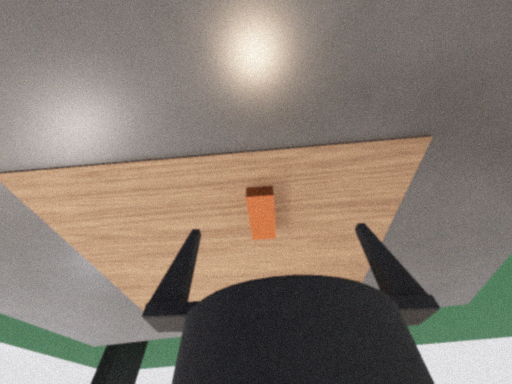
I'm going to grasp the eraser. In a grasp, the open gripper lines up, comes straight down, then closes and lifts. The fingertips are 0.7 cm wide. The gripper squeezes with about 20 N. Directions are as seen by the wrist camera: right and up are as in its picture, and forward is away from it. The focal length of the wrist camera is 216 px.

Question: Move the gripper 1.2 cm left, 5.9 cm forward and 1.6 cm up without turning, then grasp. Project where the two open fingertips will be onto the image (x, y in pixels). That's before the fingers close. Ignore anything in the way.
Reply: (204, 201) and (311, 197)

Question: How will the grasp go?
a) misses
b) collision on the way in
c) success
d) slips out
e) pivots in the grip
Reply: c
